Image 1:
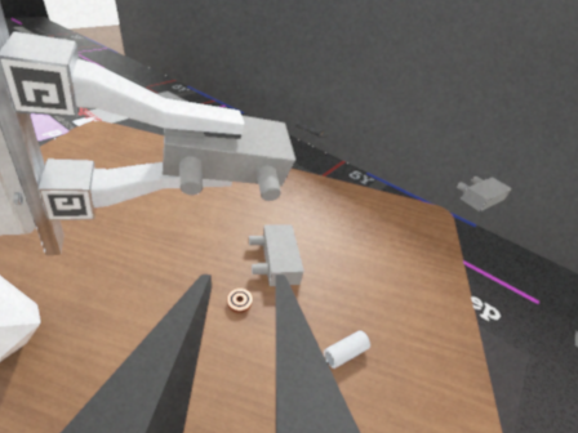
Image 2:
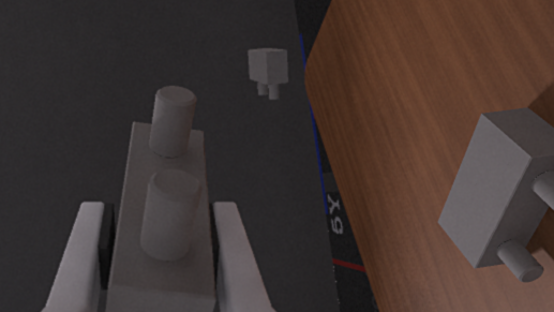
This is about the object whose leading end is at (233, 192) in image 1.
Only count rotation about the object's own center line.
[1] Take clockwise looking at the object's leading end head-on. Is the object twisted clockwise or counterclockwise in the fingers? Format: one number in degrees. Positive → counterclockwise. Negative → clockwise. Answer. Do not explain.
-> -1.9
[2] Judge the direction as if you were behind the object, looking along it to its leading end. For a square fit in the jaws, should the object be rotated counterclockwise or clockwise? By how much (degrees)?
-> Clockwise, 1.9°
